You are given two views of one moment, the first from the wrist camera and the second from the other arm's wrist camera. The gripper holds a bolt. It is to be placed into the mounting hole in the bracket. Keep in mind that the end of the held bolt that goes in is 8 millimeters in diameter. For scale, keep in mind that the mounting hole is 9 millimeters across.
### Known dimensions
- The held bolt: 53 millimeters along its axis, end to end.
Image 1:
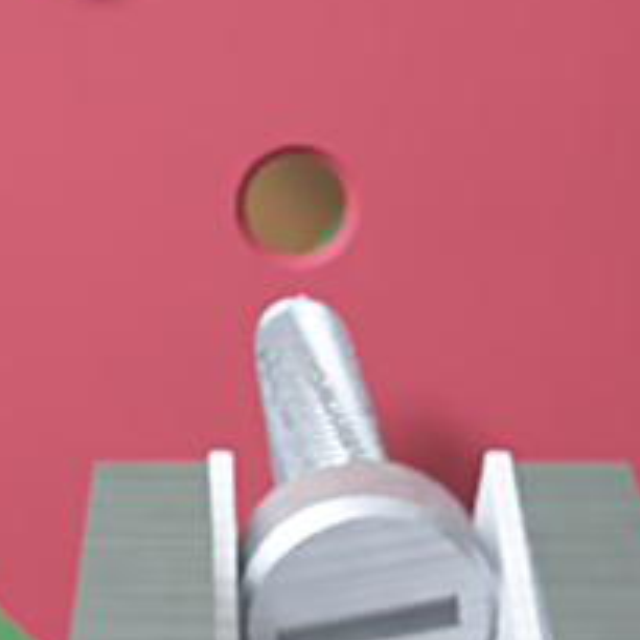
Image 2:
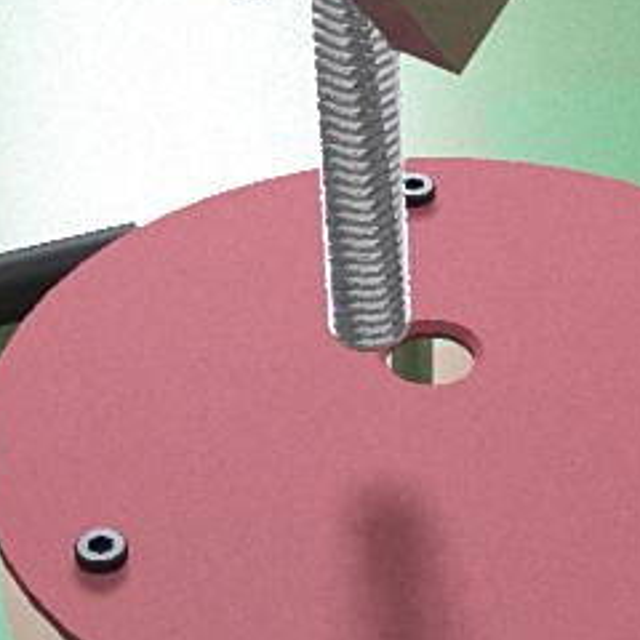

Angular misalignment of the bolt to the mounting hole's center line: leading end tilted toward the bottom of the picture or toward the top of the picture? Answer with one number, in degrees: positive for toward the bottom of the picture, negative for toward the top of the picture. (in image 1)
-5

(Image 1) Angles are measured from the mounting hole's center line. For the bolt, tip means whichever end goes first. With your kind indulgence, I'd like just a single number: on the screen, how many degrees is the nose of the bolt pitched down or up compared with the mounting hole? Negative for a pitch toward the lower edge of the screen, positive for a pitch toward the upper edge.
+5°

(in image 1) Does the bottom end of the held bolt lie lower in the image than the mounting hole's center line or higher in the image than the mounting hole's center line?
Lower

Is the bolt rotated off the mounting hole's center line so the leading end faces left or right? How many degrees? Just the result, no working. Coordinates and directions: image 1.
Left, 1 degree

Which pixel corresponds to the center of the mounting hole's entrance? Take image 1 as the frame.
[297, 207]

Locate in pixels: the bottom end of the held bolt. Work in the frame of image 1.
[300, 341]

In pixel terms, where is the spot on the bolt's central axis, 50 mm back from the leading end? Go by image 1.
[363, 605]

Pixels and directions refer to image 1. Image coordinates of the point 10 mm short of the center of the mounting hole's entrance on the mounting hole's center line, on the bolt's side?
[304, 226]

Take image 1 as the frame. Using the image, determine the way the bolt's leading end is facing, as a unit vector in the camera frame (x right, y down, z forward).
[0.00, -0.34, 0.94]

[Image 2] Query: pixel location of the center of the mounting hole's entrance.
[430, 351]

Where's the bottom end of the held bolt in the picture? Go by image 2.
[370, 327]

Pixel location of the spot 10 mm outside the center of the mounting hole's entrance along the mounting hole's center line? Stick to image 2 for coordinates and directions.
[431, 271]

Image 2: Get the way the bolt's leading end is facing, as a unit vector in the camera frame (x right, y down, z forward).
[0.03, 0.82, 0.58]

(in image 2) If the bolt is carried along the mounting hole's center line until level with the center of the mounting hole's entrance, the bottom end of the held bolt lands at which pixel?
[370, 399]

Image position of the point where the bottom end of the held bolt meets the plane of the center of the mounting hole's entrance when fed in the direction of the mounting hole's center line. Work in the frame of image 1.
[294, 318]
